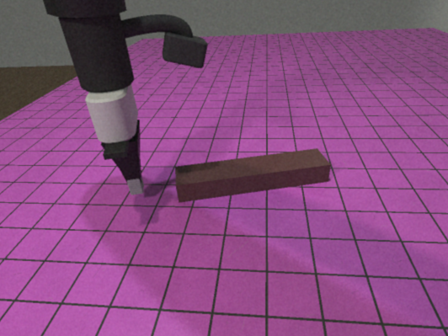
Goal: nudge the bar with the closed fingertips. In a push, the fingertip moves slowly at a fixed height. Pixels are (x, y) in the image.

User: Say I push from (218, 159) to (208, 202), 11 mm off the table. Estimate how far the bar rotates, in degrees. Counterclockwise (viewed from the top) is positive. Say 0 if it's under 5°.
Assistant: 37
